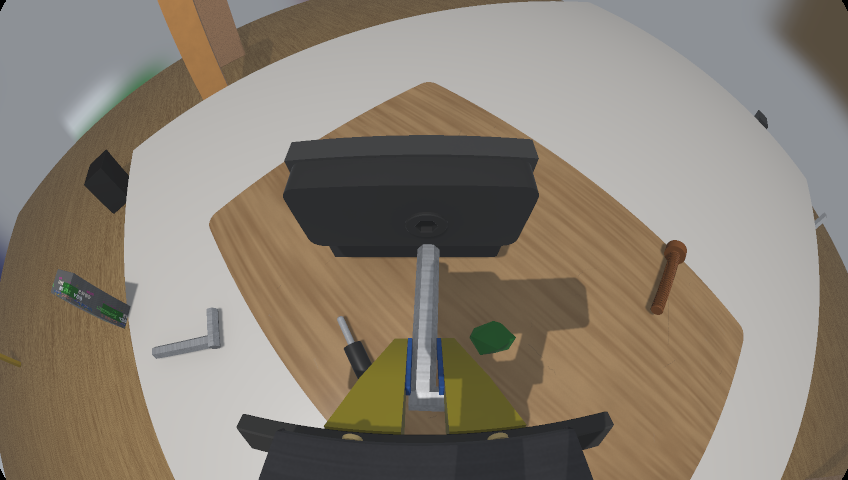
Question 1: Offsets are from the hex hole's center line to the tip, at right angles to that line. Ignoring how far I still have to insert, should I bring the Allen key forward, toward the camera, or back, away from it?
I should bring it forward.
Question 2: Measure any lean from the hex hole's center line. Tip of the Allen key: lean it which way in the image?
Left
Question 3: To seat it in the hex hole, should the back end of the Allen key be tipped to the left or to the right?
right
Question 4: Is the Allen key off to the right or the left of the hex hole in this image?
The right
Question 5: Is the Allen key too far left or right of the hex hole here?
right
